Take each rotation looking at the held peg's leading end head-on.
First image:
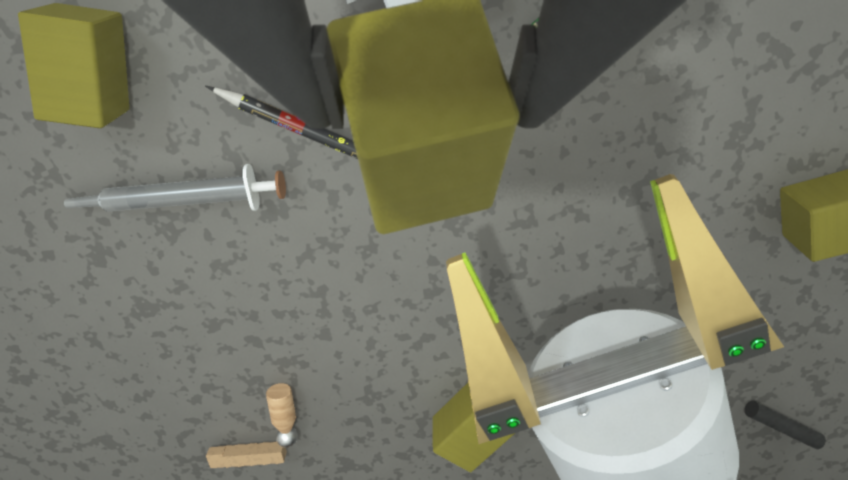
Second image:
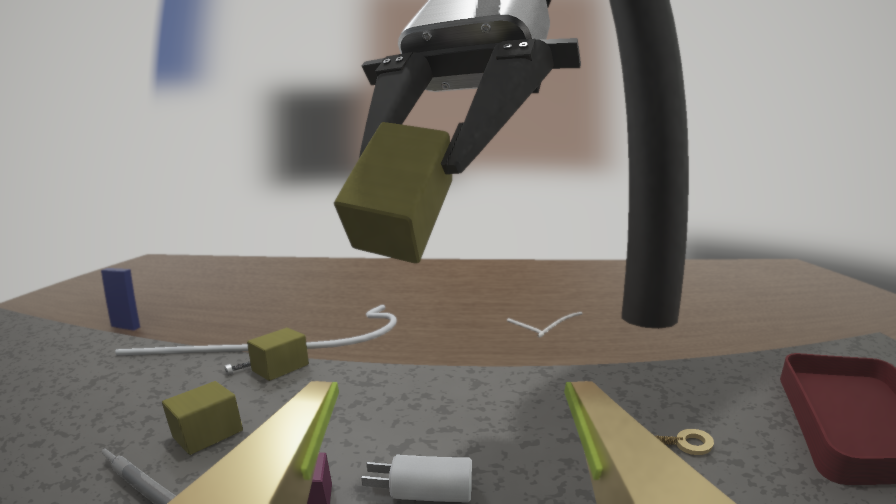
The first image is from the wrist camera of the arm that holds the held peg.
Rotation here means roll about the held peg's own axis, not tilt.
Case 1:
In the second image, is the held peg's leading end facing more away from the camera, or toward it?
toward
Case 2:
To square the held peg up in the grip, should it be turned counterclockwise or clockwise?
counterclockwise
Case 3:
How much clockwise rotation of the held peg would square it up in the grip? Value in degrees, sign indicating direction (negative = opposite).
-15
